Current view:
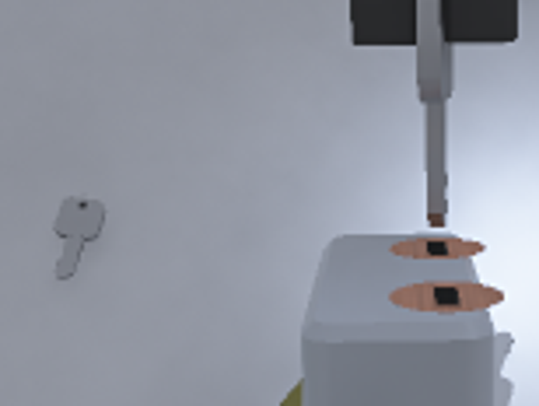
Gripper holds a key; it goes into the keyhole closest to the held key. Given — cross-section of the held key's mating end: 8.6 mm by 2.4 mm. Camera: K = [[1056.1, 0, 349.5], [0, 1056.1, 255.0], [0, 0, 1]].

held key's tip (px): x=437, y=226
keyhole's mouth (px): x=437, y=248
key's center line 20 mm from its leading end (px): x=436, y=98
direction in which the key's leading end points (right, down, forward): [0.03, 0.97, 0.23]
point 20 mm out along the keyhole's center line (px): x=435, y=115
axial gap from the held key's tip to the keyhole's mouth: 2 mm
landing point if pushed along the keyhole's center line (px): x=437, y=237
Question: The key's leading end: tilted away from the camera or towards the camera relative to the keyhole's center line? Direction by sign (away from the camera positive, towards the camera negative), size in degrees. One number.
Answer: 0
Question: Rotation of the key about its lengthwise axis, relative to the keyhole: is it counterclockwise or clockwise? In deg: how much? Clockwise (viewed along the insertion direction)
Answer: Can't tell exactly from this view: somewhere between 26 degrees clockwise and 5 degrees counterclockwise. I'd look again from closer, or from another side.
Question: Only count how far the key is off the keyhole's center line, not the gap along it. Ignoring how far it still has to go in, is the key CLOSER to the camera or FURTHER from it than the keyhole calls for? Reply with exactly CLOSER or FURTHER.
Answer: FURTHER
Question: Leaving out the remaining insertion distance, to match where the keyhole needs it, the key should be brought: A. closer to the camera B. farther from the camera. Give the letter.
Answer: A
